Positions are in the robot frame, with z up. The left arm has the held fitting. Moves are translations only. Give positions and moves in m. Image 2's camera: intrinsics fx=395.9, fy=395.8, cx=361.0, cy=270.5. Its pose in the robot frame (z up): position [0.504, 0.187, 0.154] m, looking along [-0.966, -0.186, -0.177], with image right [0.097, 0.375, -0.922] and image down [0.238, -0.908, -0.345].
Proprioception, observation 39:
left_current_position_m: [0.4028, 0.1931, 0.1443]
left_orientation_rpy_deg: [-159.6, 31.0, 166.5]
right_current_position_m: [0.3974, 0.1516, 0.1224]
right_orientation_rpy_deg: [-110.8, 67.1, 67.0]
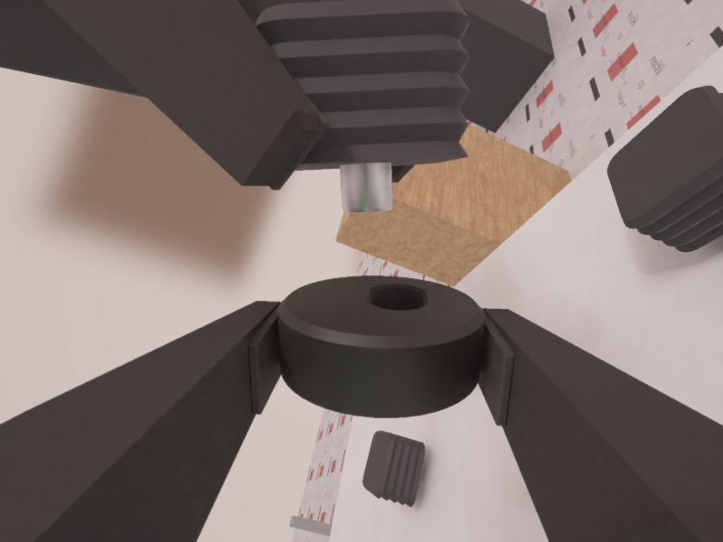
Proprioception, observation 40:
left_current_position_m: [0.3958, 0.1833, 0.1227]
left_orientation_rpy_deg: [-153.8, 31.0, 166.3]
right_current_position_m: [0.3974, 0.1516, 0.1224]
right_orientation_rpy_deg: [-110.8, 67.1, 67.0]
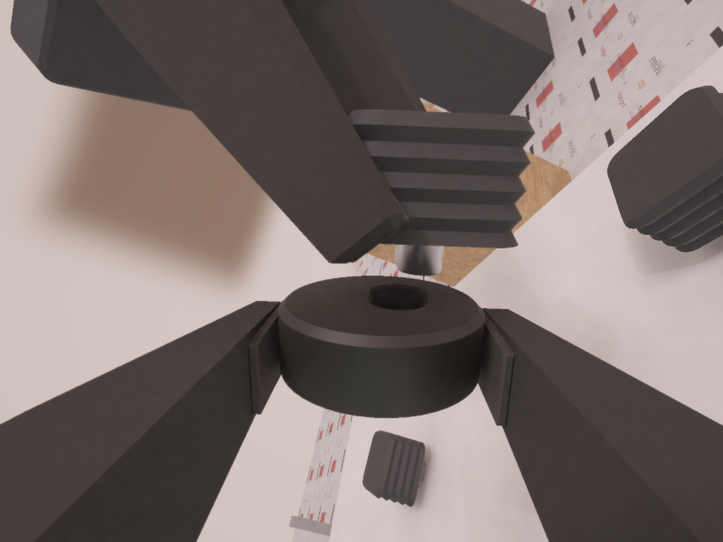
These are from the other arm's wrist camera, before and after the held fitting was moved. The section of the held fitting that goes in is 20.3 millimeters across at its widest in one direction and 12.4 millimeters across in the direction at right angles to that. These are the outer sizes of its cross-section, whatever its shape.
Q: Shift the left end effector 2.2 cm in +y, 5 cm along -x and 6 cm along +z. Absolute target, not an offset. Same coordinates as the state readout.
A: [0.3458, 0.2053, 0.1827]
